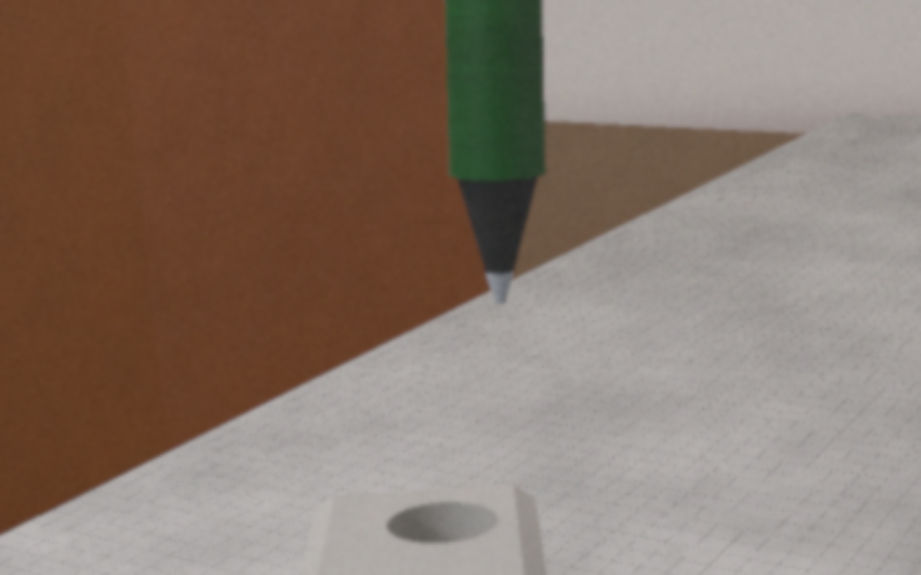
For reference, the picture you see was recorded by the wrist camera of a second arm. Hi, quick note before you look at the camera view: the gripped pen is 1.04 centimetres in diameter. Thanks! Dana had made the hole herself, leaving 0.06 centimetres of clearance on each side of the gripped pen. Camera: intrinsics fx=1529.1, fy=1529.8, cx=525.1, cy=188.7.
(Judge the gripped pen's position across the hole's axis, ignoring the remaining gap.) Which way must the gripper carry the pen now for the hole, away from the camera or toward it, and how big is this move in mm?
Toward the camera, 10.6 mm.

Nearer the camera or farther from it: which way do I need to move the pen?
Nearer the camera.

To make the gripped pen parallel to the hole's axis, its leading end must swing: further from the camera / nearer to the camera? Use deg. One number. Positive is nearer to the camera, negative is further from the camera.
-1

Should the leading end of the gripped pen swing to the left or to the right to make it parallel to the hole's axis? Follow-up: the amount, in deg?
Right, 1°

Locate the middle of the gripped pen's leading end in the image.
[500, 303]

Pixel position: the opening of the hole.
[442, 522]

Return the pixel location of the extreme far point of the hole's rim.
[442, 502]

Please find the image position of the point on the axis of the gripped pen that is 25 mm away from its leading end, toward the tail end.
[495, 73]

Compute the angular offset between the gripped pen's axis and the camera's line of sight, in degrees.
78°

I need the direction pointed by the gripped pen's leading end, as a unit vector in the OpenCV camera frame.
[0.02, 0.99, 0.13]

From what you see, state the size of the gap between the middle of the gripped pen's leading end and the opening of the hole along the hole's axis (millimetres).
20.4 mm

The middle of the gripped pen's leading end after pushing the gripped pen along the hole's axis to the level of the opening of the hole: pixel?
[508, 483]
